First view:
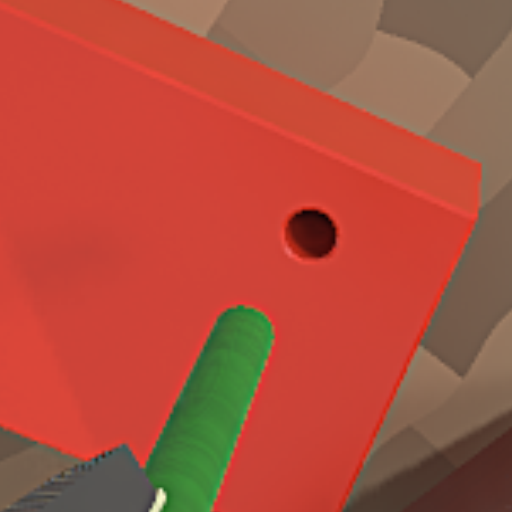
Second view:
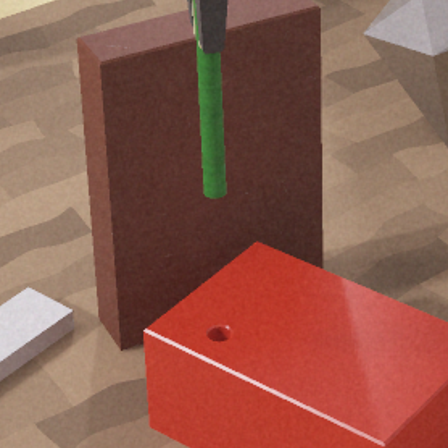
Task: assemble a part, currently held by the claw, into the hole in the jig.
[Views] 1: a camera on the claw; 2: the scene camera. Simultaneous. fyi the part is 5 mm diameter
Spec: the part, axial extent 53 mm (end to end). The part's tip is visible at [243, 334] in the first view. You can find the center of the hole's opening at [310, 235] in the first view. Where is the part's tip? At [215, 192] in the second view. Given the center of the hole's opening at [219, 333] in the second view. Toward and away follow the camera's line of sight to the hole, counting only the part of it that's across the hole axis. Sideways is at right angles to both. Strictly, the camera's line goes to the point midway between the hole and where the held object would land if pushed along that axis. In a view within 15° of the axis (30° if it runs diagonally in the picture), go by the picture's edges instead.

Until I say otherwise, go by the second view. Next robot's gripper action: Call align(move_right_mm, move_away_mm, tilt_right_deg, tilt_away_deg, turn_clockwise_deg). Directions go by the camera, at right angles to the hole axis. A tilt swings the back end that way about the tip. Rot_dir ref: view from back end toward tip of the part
align(-0.3, 1.6, 0, -2, 0)
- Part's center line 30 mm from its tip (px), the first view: [176, 490]
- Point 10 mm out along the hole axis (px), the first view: [298, 259]
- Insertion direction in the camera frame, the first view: [0.00, -0.32, 0.95]
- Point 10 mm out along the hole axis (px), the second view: [218, 298]
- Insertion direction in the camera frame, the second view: [0.03, 0.89, 0.45]
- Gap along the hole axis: 40.0 mm
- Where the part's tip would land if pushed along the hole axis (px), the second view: [221, 337]
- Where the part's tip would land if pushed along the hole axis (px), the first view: [302, 222]

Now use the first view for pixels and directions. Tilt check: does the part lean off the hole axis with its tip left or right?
Left

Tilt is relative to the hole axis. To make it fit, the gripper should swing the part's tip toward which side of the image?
Right
